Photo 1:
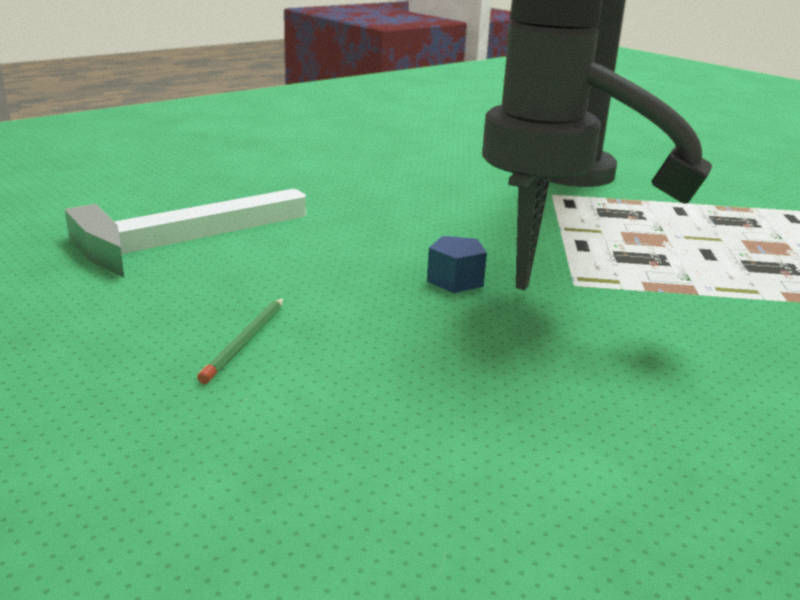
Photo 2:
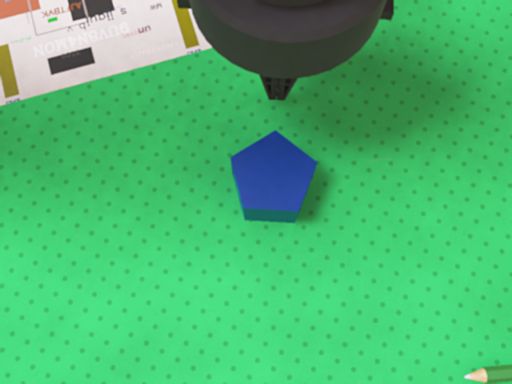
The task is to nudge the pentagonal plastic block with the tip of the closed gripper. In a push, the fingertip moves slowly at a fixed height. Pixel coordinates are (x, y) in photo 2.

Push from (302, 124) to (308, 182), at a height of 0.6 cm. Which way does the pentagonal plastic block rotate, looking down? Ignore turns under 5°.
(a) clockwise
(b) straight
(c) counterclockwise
a
